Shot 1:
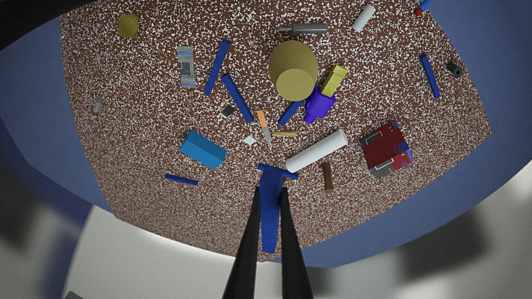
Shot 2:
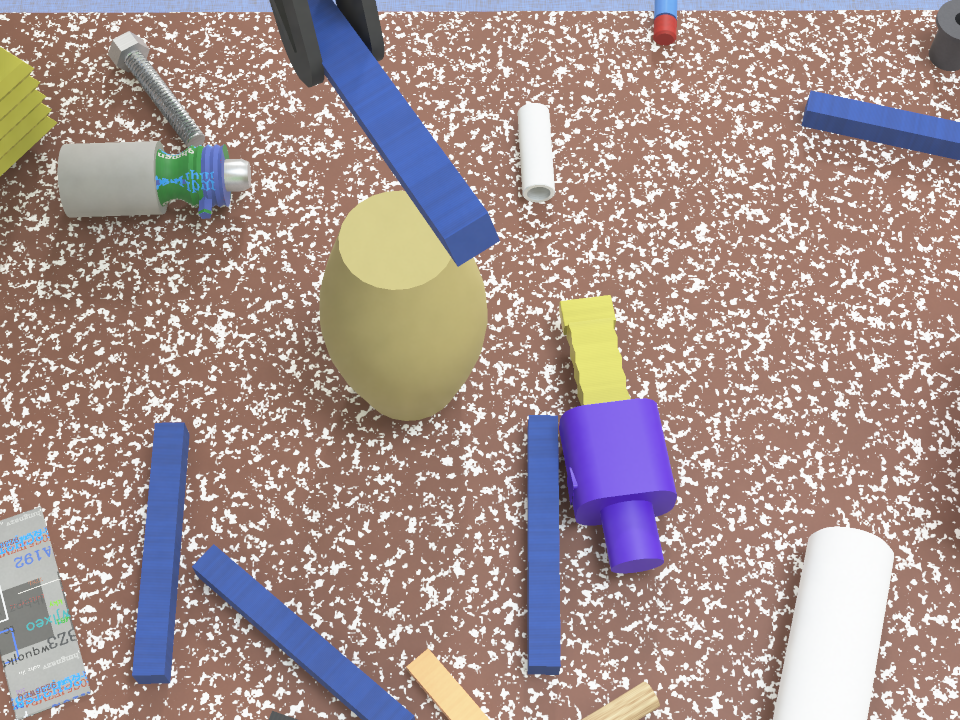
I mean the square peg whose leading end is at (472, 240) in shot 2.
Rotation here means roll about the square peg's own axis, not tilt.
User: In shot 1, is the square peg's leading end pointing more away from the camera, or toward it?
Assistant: Away
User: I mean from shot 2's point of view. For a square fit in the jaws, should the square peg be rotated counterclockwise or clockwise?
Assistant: Clockwise
